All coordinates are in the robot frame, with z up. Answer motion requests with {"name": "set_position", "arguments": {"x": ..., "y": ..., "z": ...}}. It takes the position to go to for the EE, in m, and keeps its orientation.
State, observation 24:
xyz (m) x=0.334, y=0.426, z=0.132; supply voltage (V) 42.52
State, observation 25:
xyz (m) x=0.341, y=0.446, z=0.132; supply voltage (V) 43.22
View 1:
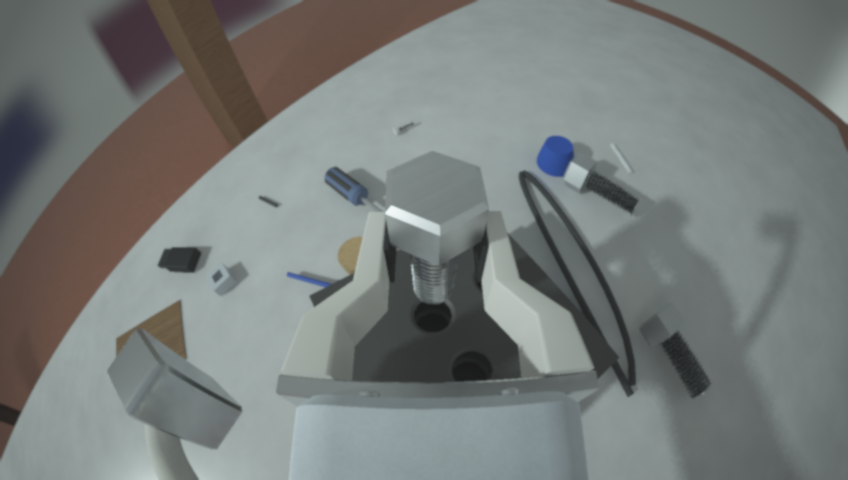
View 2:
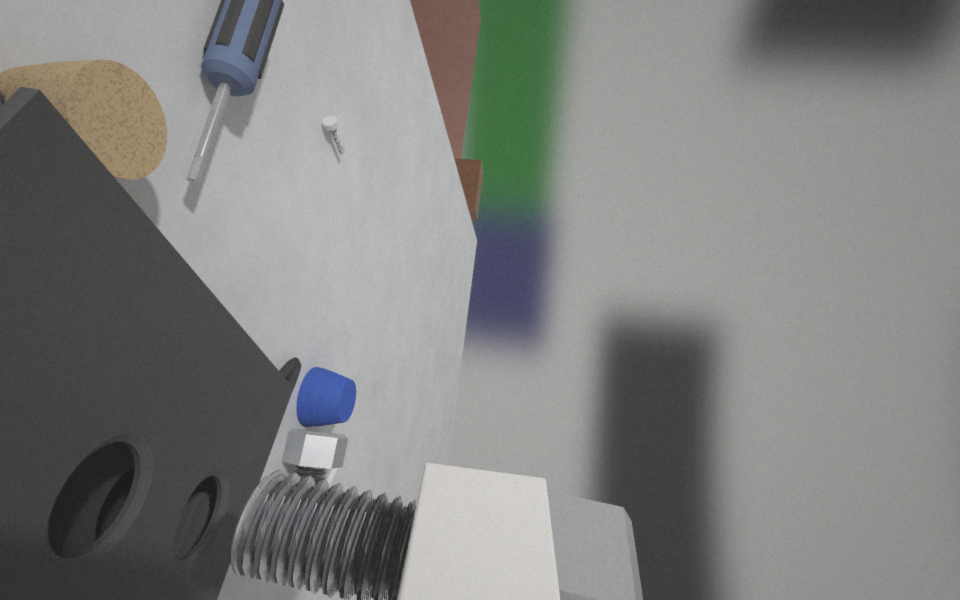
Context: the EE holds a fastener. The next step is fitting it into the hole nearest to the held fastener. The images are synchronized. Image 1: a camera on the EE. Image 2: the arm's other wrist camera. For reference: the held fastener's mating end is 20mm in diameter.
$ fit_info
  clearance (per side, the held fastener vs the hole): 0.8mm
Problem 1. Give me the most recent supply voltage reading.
43.22 V
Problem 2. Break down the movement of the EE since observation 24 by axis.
x=0.007, y=0.020, z=0.000
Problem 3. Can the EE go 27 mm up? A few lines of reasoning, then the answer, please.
Now at x=0.341, y=0.446, z=0.132
Move by x=0.000, y=0.000, z=0.027
x: 0.341 + 0.000 = 0.341
y: 0.446 + 0.000 = 0.446
z: 0.132 + 0.027 = 0.159
Answer: {"name": "set_position", "arguments": {"x": 0.341, "y": 0.446, "z": 0.159}}
